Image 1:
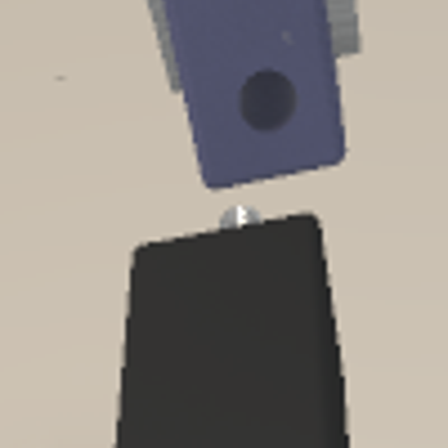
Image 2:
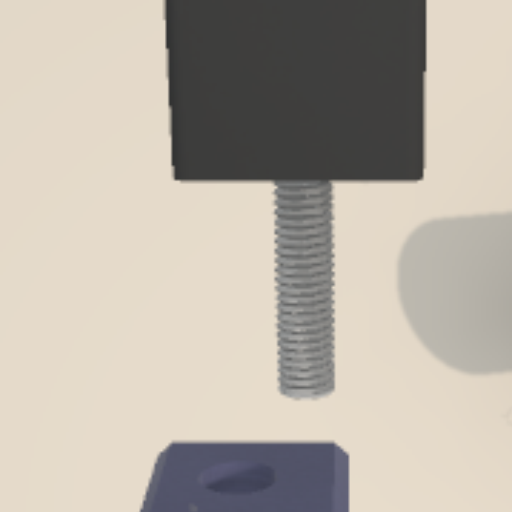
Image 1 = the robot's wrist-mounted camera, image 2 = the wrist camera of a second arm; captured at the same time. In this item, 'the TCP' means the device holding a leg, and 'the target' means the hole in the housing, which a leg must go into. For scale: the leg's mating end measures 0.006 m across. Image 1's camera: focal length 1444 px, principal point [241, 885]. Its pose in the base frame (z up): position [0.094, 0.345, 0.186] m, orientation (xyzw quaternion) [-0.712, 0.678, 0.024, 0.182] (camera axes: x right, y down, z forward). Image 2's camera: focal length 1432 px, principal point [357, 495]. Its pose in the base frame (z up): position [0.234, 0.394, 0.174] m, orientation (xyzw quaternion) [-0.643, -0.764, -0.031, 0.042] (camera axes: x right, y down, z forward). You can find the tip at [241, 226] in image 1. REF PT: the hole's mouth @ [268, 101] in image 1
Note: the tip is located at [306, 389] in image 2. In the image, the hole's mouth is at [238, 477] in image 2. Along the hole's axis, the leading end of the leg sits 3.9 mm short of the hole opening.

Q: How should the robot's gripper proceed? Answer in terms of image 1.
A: Shift the leg 4 mm right and 14 mm closer to the camera. Then push it straight in.
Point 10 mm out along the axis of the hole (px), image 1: [269, 135]
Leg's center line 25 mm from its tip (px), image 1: [241, 322]
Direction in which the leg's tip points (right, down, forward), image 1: [0.00, -0.76, 0.65]
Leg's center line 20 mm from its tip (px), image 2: [303, 196]
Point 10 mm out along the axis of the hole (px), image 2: [234, 379]
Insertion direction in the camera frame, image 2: [0.00, 0.91, 0.42]
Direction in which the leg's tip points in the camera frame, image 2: [0.00, 0.91, 0.42]
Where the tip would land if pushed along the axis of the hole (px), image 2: [307, 425]
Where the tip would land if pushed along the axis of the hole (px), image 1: [241, 212]
